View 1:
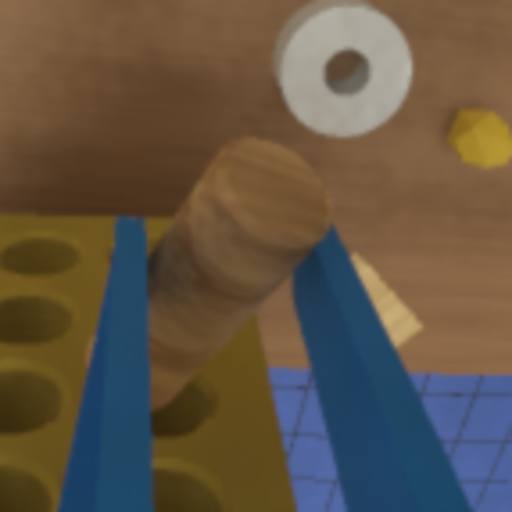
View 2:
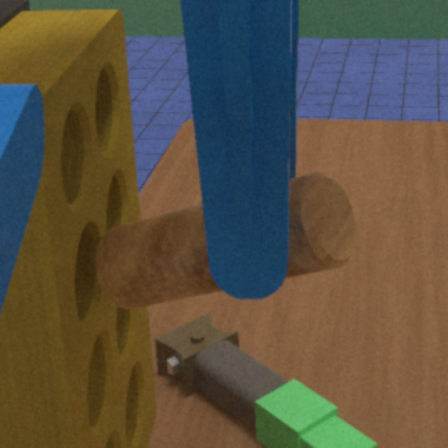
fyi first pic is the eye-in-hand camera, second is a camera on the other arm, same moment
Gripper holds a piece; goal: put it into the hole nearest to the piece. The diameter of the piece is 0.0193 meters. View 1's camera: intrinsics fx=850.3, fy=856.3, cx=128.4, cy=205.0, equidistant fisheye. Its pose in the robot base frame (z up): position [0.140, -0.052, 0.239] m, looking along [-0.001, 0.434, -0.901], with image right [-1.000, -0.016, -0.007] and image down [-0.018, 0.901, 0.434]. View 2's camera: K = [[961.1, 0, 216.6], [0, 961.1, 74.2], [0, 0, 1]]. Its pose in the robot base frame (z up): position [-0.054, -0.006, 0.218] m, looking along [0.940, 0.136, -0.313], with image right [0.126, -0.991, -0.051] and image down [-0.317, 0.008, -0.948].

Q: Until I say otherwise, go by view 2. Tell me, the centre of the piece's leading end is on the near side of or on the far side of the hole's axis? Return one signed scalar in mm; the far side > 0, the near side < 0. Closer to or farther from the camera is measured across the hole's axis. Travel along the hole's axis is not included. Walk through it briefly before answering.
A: View 2: leading end at (121, 267), hole at (89, 274)
View 1: leading end at (131, 368), hole at (157, 398)
Let g be the gap along the axis, d the offset away from view 2's camera, and s the offset downward in view 2
s ≈ -1.5 mm
In view 2 it looks 7.3 mm out along the axis: 0.97 g + 0.26 d = 7.3
In view 1 it looks -5.3 mm across the axis (right is positive): -0.89 d + 0.46 s = -5.3
Solving: g = 6.1 mm, d = 5.2 mm
So: +5.2
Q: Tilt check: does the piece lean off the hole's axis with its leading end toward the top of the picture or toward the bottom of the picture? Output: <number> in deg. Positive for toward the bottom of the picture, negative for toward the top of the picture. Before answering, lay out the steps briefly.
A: Leading end at (121, 267)
50 mm back along its center line: (298, 226)
If it were straight, that would be at (337, 272)
The difference has a component of 41.9 px toward the top of the picture
At about 4.73 px/mm, that's 41.9 / 4.73 = 8.9 mm
Its tail end leans asin(8.9 / 50) = 10° that way, so its leading end points toward the bottom of the picture
So: +10
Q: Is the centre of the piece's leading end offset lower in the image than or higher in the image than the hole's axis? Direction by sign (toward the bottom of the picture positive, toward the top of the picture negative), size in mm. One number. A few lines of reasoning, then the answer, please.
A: Leading end at (121, 267), hole at (89, 274)
Gap along the axis ≈ 6.2 mm
Pushed straight in, it lands at (95, 267)
Its miss has a component of 6.6 px toward the top of the picture
Scale that way ≈ 4.42 px/mm
Offset = 6.6 / 4.42 = 1.5 mm
So: -1.5
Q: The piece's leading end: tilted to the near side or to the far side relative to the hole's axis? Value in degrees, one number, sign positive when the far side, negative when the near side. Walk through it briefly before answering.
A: If it were straight, the piece would be seen about 77° from end-on
It's seen about 47° from end-on
Its tail end leans 77 - 47 = 30° to the near side, so its leading end points to the far side
So: +30
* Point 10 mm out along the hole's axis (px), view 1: (159, 357)
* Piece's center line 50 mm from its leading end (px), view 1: (251, 220)
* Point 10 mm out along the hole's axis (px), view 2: (132, 274)
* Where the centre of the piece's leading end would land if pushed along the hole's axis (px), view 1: (130, 393)
